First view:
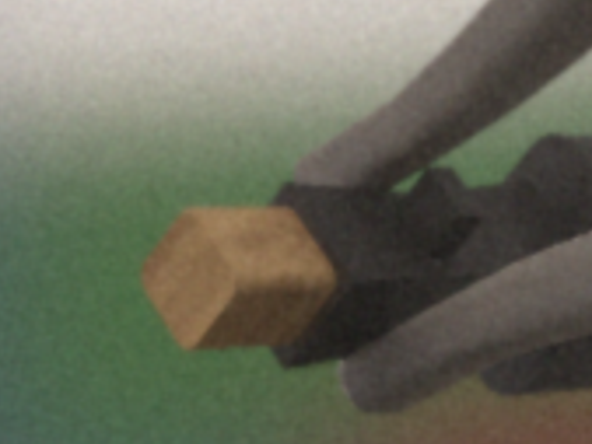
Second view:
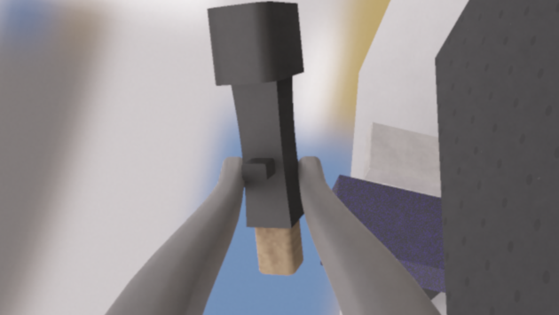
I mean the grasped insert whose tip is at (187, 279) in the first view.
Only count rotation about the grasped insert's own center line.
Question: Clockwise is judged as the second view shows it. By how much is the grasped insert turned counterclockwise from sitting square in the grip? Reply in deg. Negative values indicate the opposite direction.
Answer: -21
